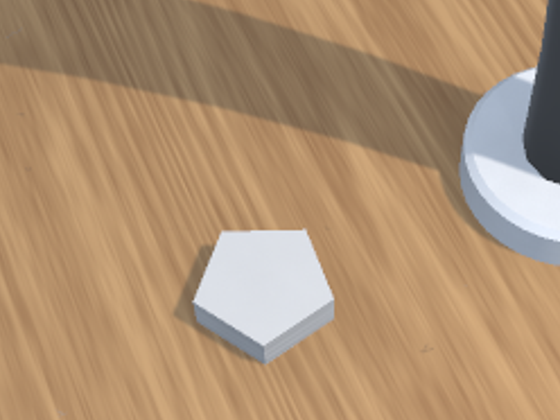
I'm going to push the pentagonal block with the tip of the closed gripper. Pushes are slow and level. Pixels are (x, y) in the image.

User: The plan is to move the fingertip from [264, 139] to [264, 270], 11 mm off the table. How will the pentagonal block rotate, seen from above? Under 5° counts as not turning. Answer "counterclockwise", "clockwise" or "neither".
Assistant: neither
